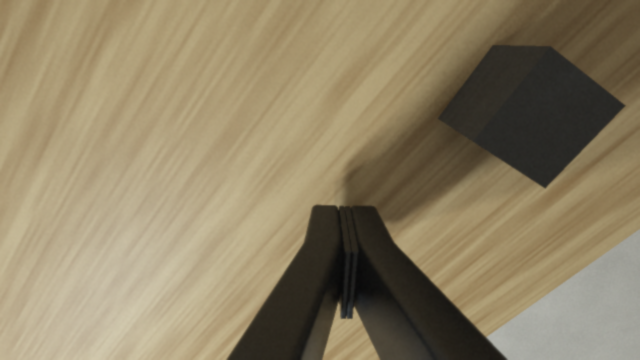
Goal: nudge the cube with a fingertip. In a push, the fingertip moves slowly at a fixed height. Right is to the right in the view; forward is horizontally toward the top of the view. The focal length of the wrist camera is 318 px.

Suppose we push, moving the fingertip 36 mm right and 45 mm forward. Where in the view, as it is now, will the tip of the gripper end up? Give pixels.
(469, 106)

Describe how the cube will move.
It slides, and turns clockwise by about 50° (seen from above).
